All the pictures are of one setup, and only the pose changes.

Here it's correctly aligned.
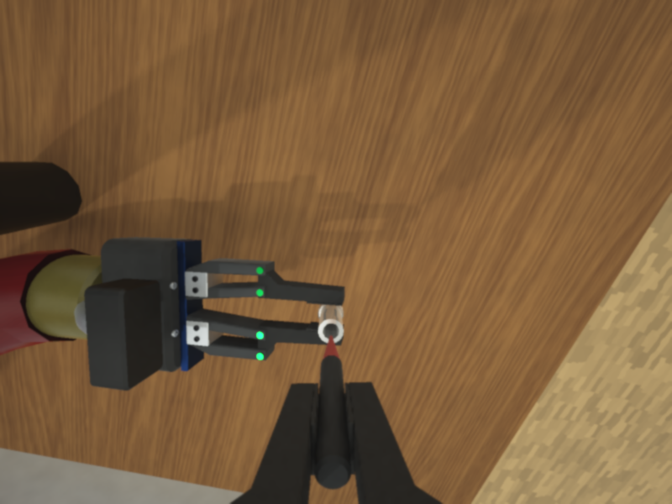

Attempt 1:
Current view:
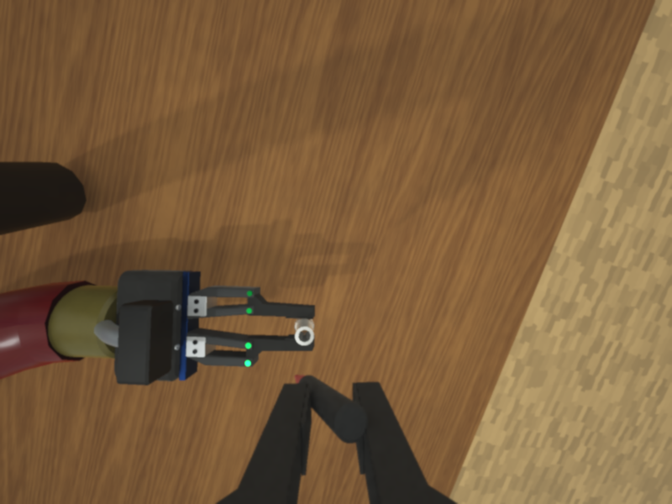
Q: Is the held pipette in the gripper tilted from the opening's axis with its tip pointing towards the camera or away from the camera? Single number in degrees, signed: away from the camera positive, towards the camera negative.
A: +14
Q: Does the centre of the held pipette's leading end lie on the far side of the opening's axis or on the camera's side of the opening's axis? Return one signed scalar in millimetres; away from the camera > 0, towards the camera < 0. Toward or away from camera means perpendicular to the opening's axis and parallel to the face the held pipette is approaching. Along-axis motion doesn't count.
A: +3.2
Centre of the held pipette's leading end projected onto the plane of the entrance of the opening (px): (298, 340)
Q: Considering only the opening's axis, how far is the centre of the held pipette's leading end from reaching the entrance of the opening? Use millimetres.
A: Can't tell exactly from this far: probably 56 to 80 mm. A closer look would settle it.

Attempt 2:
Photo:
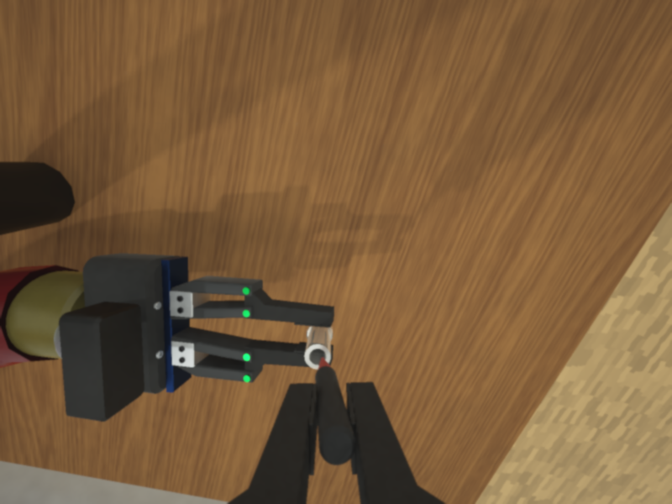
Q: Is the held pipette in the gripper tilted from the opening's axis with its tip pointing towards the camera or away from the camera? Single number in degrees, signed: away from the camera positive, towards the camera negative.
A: +13
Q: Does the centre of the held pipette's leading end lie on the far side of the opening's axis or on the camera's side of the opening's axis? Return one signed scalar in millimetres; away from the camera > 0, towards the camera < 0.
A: -0.3
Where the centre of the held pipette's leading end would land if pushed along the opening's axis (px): (322, 356)
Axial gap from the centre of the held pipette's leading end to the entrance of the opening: 2.5 mm

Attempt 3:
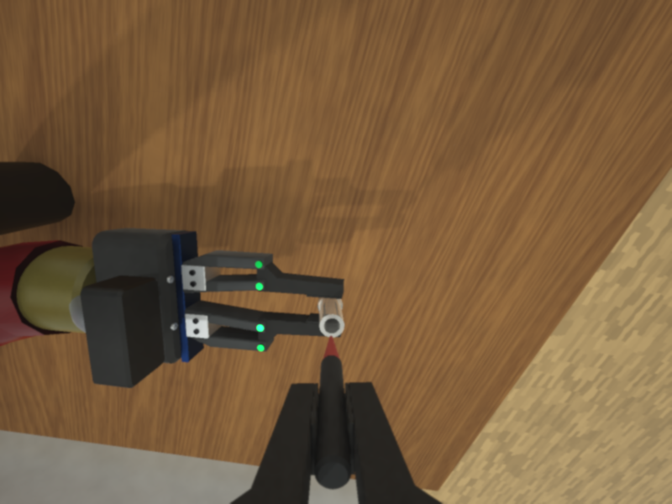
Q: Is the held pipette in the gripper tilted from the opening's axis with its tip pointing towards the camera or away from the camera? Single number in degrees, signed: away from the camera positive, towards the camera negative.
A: +5
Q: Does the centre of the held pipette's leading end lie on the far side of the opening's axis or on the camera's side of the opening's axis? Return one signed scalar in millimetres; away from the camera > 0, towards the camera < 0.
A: +1.3
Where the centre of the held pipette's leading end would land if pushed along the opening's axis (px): (330, 328)
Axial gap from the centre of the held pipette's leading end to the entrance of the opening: 10.7 mm

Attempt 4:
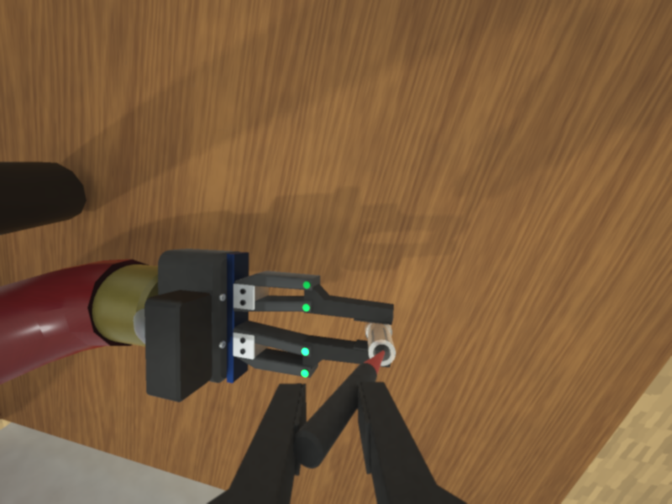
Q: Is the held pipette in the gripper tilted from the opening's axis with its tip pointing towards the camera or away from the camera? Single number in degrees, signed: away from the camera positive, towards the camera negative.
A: +8
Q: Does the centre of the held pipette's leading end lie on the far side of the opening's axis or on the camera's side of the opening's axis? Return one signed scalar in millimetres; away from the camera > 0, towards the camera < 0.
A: -1.3
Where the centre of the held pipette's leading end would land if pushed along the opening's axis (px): (382, 350)
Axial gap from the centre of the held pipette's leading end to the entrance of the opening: 2.5 mm

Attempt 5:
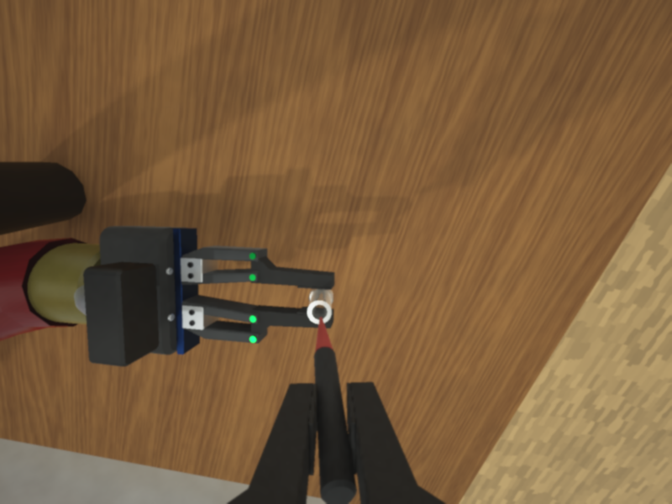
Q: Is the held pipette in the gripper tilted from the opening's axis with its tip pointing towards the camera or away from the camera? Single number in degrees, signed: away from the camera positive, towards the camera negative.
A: -11
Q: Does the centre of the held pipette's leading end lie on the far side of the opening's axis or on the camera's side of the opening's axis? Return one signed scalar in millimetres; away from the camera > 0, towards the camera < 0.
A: -2.5
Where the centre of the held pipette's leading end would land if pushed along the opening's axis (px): (321, 308)
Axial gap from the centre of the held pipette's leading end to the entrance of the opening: 18.0 mm

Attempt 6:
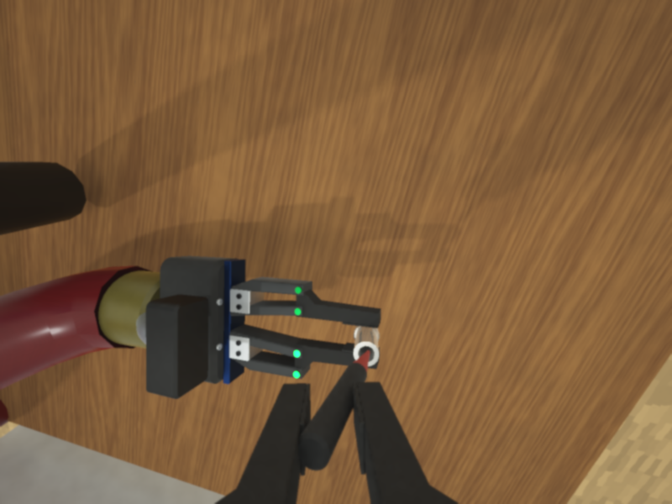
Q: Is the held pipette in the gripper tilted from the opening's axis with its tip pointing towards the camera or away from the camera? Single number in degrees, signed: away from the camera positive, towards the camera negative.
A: +5
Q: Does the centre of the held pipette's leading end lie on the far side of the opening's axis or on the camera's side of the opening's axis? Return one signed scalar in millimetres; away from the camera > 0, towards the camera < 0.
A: -5.1
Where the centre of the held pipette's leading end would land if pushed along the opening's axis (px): (368, 345)
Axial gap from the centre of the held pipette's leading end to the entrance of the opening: 9.5 mm

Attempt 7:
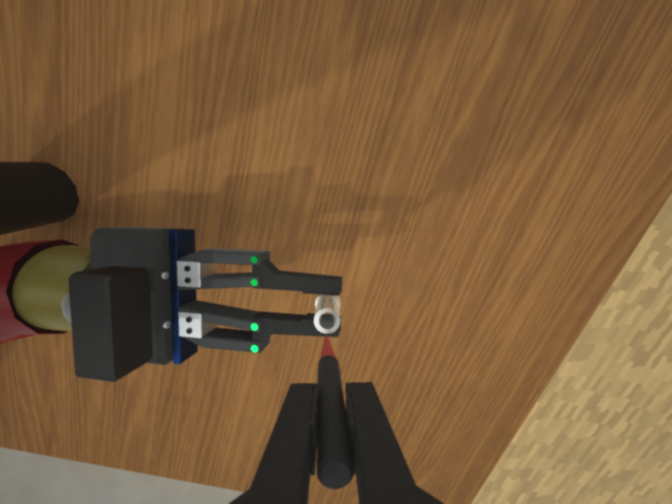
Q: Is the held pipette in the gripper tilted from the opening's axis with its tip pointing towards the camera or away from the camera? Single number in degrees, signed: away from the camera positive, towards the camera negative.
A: 0
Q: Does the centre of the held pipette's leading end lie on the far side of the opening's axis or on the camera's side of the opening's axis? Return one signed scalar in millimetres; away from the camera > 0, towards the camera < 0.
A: +8.3
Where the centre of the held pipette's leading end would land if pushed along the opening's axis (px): (326, 335)
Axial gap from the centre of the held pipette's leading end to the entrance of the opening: 2.6 mm
